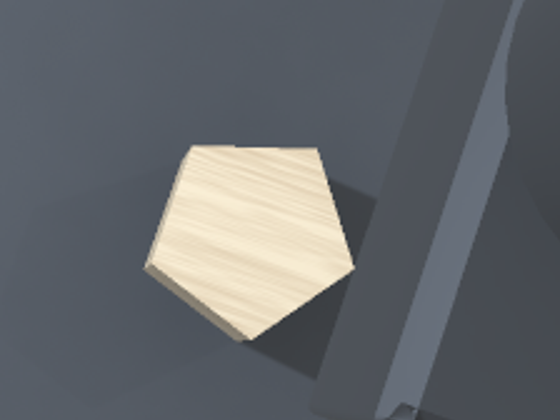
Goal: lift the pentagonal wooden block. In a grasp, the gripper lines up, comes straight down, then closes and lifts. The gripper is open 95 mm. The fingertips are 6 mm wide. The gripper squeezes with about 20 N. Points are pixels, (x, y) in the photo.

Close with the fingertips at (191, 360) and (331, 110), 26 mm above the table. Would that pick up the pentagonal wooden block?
Yes
